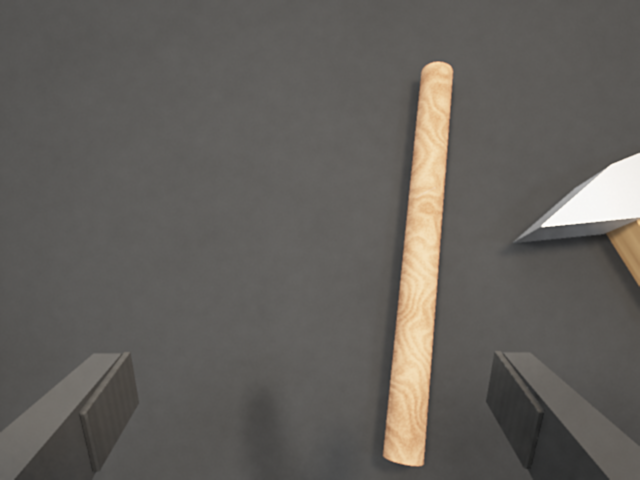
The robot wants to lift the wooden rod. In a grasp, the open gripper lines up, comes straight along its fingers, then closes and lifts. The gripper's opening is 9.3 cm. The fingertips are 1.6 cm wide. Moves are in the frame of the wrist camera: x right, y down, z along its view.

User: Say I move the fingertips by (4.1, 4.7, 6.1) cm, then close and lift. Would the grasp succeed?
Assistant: Yes

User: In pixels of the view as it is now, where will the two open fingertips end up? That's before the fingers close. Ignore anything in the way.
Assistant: (303, 442) and (527, 441)

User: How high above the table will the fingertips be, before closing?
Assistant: 1.2 cm

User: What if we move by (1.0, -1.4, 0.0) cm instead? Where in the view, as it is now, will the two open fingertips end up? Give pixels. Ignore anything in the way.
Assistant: (172, 323) and (526, 322)

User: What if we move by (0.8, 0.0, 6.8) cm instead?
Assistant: (226, 323) and (442, 323)

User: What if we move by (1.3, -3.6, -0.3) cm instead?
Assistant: (180, 239) and (544, 240)
